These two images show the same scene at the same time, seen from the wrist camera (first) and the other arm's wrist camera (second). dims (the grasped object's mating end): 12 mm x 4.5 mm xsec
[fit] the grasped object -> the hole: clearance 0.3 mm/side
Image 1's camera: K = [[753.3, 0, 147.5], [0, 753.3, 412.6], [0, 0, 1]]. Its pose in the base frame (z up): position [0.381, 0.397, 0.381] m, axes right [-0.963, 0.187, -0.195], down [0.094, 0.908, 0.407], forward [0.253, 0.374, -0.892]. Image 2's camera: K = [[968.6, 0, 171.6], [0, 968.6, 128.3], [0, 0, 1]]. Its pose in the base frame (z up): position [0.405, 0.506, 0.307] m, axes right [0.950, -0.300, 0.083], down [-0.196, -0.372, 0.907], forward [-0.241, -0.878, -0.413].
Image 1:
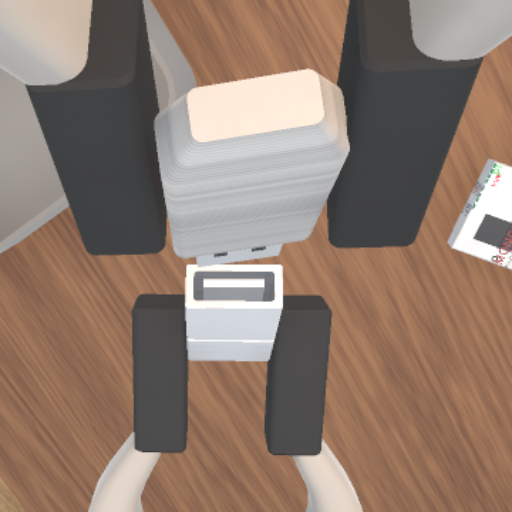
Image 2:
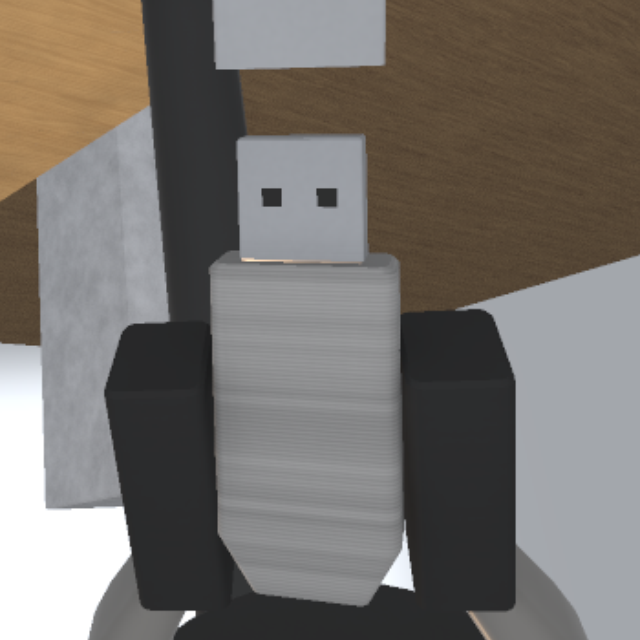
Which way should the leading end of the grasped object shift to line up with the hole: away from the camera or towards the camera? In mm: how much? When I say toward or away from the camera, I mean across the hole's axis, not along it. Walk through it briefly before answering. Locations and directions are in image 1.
Image 1: tip at (236,246), hole at (234,286)
Image 2: tip at (301,136), hole at (299,58)
Let g be the gap along the axis, d the offset away from image 1's camera, and s the offset to the right in image 1
s ≈ -0.2 mm
In image 1 it looks 5.7 mm out along the axis: 0.44 g + 0.9 d = 5.7
In image 2 it looks 7.6 mm out along the axis: 0.97 g - 0.22 d + 0.02 s = 7.6
Solving: g = 8.3 mm, d = 2.3 mm
Answer: 2.3 mm towards
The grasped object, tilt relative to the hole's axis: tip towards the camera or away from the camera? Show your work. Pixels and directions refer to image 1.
Tip at (236,246)
30 mm back along its center line: (246,170)
If it were straight, that would be at (248,110)
The difference has a component of 55.8 px towards the camera
At about 8.03 px/mm, that's 55.8 / 8.03 = 6.9 mm
Its rear end leans asin(6.9 / 30) = 13° that way, so its tip points away from the camera
Answer: away
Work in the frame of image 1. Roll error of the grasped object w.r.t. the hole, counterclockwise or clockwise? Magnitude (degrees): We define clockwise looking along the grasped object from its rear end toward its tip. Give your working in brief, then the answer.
Across its tip, its midline runs from (195,253) to (277,240)
Matched to the hole, that would run from (194,246) to (277,246)
So it's rolled about 9° counterclockwise
Answer: 9° counterclockwise
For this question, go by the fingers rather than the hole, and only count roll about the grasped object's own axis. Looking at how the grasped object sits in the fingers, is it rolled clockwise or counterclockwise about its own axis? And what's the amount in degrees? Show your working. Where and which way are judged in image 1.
Across its tip, its midline runs from (195,253) to (277,240)
Square in the fingers, that would run from (194,247) to (277,246)
So it's rolled about 8° counterclockwise
Answer: 8° counterclockwise
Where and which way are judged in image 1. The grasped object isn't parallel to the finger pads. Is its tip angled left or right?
left
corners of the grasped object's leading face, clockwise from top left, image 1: (193,238), (275,225), (279,255), (197,268)
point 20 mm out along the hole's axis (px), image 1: (240,218)
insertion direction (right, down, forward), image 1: [0.07, 0.28, 0.96]
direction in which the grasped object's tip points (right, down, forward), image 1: [0.08, 0.05, 1.00]
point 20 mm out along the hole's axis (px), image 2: (302,256)
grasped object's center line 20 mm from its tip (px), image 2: (306,338)
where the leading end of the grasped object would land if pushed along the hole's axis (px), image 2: (299,52)
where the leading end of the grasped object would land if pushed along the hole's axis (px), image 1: (233,272)
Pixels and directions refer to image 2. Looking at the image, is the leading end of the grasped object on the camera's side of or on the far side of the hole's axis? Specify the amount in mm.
2.3 mm to the far side
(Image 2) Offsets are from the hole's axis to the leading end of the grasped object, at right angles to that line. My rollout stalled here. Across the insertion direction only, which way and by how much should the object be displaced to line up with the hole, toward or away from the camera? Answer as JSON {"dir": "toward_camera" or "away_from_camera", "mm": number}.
{"dir": "toward_camera", "mm": 2.3}
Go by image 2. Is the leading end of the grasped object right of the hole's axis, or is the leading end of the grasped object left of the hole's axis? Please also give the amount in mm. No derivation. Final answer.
0.1 mm right
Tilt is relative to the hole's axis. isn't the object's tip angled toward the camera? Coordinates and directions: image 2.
no
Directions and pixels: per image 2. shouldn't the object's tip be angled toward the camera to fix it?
yes
